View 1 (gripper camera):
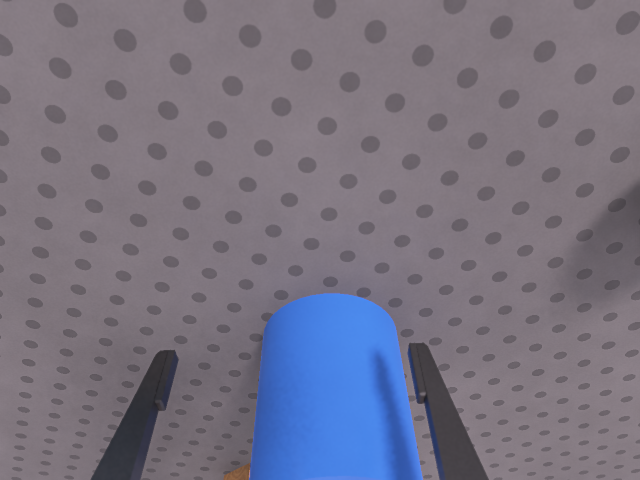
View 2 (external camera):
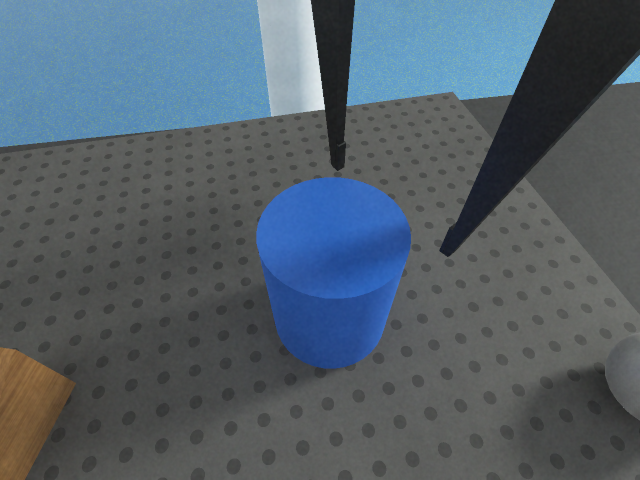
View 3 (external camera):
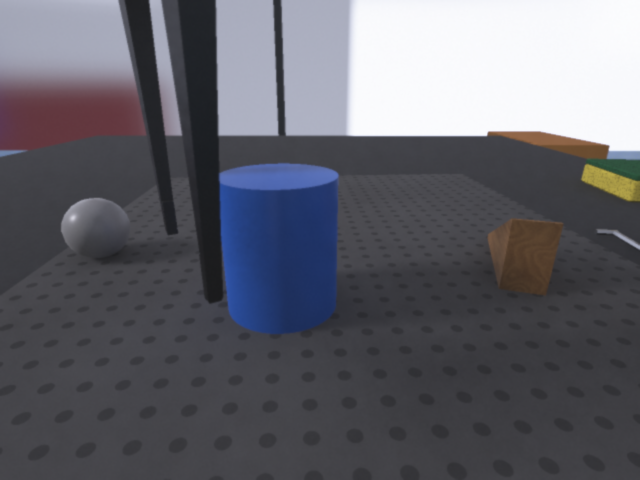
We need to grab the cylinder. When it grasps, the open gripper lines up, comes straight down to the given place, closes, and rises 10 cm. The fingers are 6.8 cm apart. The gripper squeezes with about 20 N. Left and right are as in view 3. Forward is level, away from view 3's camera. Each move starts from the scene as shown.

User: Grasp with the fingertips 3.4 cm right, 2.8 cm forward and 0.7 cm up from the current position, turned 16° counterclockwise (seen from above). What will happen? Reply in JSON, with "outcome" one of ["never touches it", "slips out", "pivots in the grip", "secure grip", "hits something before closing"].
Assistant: {"outcome": "secure grip"}

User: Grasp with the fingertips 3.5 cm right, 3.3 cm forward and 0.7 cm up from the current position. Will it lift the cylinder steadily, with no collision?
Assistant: Yes.

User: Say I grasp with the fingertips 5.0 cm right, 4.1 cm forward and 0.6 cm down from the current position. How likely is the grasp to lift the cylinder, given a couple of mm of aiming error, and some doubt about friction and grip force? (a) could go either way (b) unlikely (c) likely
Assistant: a

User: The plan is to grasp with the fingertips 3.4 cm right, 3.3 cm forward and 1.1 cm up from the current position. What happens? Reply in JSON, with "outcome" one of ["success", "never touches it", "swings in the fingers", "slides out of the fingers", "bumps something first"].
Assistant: {"outcome": "success"}

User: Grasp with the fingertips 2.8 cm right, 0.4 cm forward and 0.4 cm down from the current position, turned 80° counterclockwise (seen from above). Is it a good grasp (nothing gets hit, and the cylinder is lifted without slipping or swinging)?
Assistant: No.

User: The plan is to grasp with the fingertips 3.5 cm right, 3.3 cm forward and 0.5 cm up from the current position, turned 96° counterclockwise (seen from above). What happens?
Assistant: It's held firmly, and lifts cleanly.

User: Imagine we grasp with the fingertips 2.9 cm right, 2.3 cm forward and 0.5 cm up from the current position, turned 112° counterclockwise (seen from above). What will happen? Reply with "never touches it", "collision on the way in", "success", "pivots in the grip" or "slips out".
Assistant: collision on the way in

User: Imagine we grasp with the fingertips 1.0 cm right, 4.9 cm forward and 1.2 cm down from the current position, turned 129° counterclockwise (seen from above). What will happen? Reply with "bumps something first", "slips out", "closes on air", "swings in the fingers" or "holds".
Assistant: slips out

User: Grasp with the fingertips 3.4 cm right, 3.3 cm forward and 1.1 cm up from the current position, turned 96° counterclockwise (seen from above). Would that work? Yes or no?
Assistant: Yes

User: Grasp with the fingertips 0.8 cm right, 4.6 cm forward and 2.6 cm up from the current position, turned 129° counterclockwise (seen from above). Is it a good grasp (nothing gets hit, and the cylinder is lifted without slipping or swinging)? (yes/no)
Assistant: no

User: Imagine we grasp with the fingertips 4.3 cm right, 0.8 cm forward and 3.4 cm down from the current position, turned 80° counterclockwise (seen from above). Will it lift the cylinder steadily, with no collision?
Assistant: No.

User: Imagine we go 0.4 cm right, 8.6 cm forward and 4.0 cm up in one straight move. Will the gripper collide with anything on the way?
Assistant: Yes

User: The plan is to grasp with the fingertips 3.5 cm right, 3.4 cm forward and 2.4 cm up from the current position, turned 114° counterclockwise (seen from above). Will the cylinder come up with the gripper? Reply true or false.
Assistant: true
